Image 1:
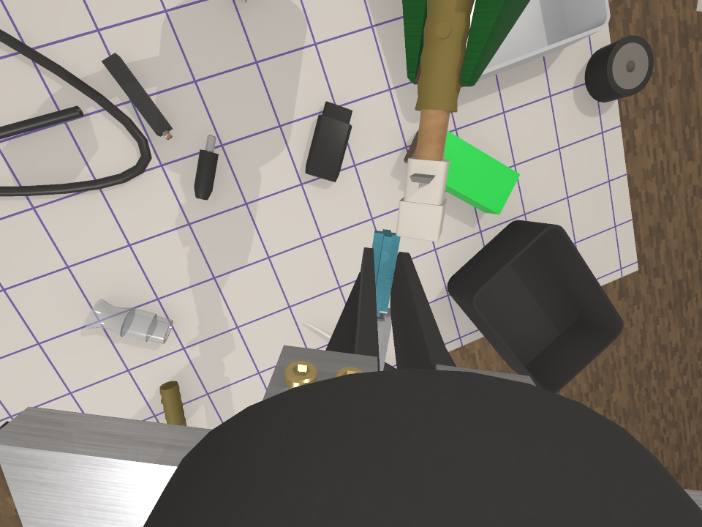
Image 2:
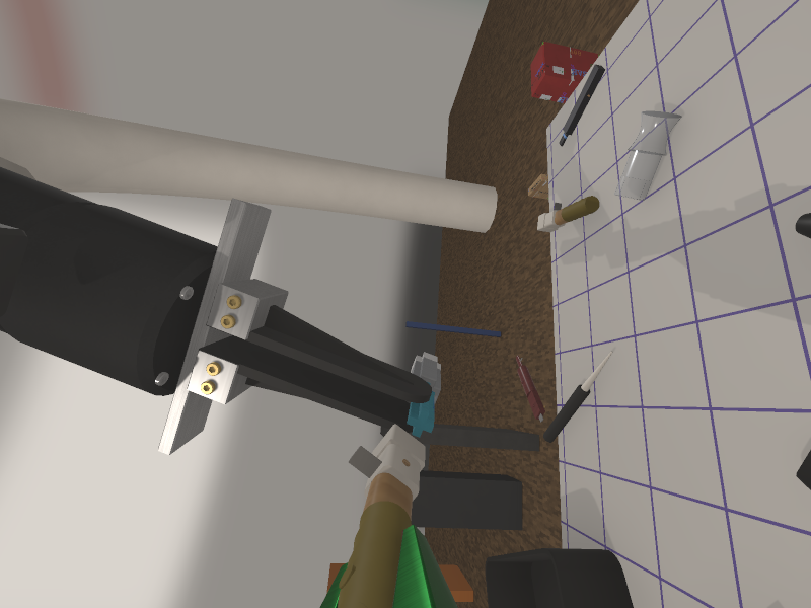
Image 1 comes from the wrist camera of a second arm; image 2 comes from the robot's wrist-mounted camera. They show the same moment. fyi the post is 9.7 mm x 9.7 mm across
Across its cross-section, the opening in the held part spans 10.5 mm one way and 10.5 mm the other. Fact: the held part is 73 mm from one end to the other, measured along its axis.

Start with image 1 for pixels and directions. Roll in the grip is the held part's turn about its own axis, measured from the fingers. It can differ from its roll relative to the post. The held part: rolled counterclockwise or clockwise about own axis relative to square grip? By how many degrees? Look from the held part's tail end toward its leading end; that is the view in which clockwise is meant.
19 deg counterclockwise
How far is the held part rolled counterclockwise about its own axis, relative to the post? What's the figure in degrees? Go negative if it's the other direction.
-17
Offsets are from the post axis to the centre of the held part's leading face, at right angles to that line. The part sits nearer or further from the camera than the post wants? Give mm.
Nearer, 3 mm.
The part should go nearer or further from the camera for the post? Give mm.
Further, 3 mm.
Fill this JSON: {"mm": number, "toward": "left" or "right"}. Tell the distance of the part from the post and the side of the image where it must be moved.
{"mm": 11, "toward": "left"}
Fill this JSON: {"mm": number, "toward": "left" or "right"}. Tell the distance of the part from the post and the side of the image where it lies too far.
{"mm": 11, "toward": "right"}
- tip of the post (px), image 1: (387, 233)
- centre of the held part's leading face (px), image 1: (419, 233)
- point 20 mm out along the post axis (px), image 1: (396, 178)
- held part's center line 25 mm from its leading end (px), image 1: (429, 161)
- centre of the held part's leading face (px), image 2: (398, 449)
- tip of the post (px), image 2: (420, 424)
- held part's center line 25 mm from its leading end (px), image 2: (391, 490)
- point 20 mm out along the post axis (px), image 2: (417, 454)
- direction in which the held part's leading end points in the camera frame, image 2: [0.04, -0.06, 1.00]
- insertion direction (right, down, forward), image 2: [0.06, -0.11, 0.99]
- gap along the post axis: 2 mm
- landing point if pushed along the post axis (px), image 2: (399, 446)
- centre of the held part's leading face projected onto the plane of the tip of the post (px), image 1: (418, 240)
